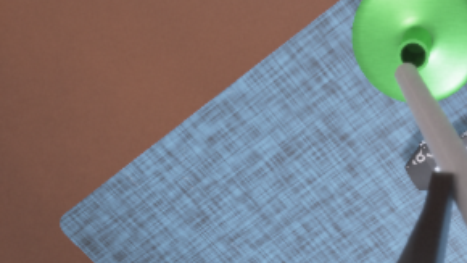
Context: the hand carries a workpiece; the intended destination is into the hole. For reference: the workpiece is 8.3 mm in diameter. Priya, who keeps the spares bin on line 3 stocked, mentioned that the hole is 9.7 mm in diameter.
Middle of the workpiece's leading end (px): [406, 74]
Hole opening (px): [413, 55]
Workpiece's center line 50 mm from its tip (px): [428, 115]
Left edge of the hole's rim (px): [400, 55]

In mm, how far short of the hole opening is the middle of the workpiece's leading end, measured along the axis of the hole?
Can't tell exactly from nearly end-on: about 4 to 33 mm. A look from the side would help.
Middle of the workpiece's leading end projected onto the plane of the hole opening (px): [410, 61]

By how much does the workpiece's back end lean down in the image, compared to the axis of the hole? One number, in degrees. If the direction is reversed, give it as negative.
+1

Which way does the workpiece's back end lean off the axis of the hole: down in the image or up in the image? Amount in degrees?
Down, 1 degree

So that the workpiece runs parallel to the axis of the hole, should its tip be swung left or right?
Right

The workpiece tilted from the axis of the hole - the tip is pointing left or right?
Left

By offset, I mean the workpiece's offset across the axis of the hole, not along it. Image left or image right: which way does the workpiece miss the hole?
Image left

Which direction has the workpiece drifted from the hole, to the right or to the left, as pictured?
It has drifted to the left.

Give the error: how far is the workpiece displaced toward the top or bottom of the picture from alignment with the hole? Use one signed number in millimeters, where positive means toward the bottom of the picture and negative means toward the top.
+2 mm

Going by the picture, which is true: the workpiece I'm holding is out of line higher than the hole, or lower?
lower
